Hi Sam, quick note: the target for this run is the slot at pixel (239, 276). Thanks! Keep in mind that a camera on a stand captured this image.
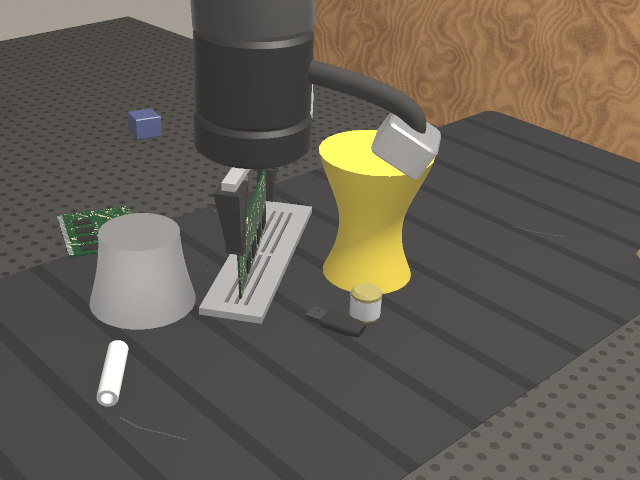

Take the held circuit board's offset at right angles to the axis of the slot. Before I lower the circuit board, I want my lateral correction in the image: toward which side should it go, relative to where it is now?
The left.

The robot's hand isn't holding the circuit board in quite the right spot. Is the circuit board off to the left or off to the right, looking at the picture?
It's off to the right.

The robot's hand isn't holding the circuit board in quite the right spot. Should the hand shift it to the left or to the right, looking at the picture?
It should shift it to the left.

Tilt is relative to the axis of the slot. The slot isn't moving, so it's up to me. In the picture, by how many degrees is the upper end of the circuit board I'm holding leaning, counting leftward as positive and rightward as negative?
2°

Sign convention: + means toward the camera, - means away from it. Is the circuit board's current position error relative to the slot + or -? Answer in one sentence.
The error is +.

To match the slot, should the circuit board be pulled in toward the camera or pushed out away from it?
Pushed out

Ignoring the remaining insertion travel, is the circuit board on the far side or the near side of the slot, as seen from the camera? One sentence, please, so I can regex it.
It is on the near side.

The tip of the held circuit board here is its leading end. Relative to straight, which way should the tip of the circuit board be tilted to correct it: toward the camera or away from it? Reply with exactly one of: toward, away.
toward

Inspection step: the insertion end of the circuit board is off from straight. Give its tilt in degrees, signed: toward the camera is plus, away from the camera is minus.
-19°

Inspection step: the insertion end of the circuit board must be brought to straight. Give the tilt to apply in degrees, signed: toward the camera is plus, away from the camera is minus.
19°
